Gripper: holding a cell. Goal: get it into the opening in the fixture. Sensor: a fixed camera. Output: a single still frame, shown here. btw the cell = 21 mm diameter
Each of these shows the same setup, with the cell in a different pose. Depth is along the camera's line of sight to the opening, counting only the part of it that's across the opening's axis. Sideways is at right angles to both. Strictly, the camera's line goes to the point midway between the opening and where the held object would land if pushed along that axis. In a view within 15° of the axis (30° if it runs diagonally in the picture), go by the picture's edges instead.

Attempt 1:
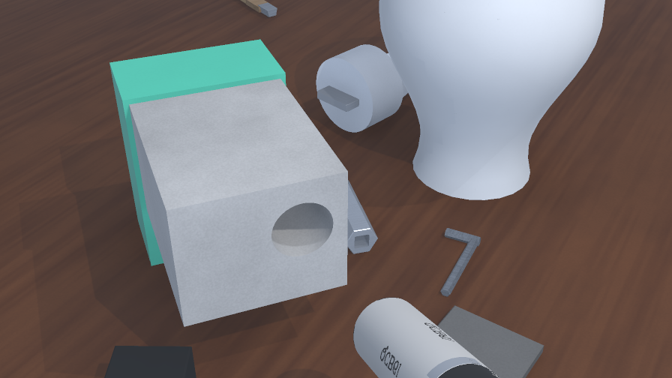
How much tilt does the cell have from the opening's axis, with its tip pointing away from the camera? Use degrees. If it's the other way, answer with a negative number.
22
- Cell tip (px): x=386, y=331
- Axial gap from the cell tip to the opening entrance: 53.9 mm

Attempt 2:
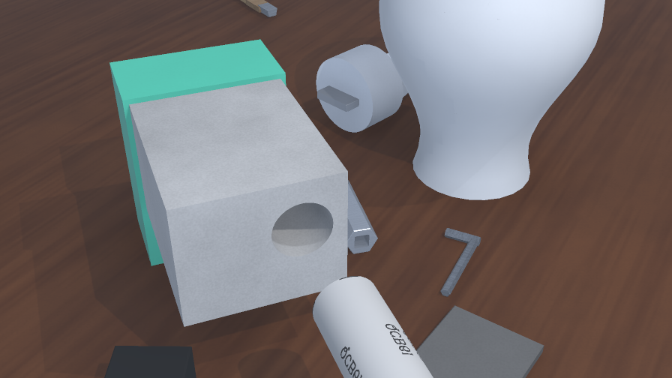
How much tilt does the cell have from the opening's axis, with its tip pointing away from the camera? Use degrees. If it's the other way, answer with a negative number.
0
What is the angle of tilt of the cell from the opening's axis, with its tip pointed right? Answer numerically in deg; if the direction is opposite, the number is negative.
0
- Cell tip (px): x=344, y=302
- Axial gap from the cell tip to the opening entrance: 38.7 mm

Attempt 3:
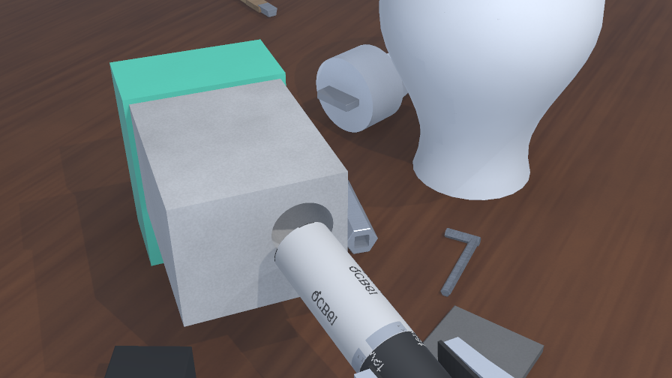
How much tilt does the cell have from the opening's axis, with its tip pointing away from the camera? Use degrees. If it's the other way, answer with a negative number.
-15
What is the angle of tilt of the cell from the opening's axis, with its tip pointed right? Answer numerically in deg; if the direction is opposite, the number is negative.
-7
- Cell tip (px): x=301, y=245
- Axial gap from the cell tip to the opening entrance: 6.5 mm

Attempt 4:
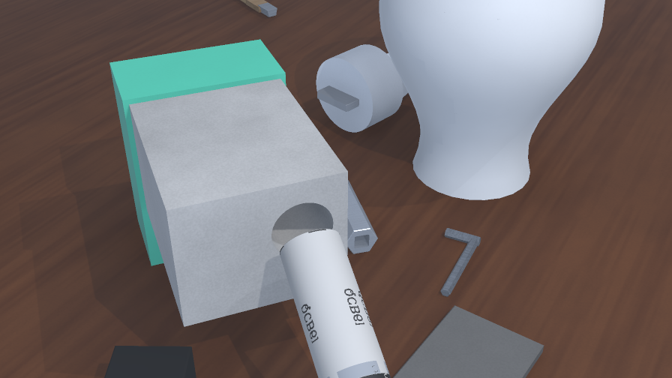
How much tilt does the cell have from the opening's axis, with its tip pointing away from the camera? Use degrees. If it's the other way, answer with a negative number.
-24
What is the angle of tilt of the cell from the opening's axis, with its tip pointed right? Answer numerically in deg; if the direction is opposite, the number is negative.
10
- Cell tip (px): x=309, y=243
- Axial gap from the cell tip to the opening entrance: 7.8 mm

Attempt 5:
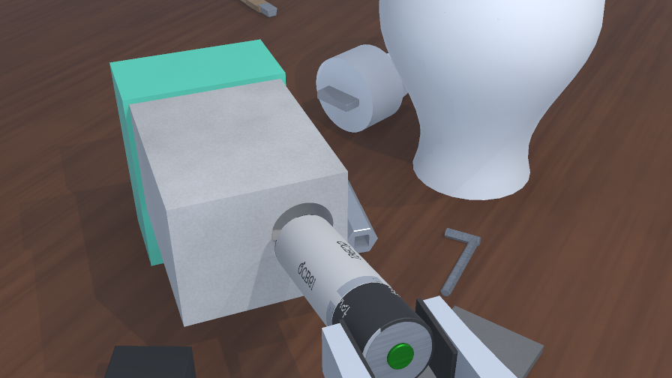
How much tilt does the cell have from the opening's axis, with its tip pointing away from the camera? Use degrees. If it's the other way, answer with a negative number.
10
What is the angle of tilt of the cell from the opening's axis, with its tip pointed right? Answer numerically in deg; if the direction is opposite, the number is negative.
-6
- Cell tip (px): x=304, y=243
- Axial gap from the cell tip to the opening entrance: 8.0 mm

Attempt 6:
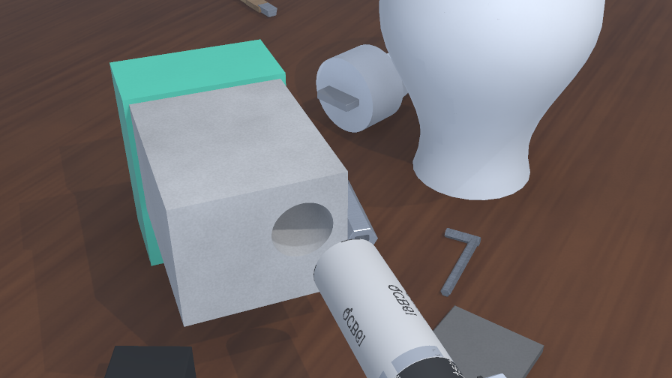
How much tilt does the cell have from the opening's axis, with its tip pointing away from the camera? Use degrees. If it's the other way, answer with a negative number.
-1
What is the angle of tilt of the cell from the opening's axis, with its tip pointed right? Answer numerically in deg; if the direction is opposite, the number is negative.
0
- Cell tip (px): x=346, y=266
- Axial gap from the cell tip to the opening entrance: 35.3 mm
